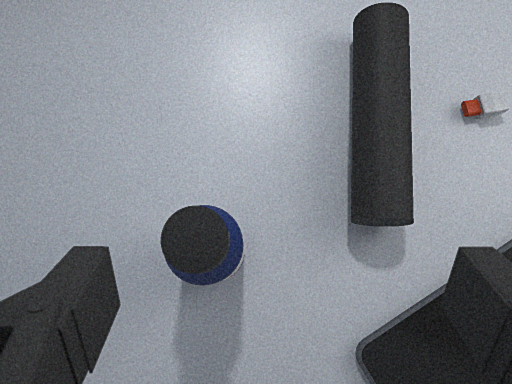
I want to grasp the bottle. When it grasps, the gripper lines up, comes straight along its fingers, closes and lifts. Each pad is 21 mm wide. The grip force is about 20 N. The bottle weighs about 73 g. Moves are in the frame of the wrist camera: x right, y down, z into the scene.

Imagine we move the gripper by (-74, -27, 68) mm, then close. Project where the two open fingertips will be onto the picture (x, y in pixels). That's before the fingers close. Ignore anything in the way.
(10, 185) and (217, 186)

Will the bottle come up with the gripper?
No.
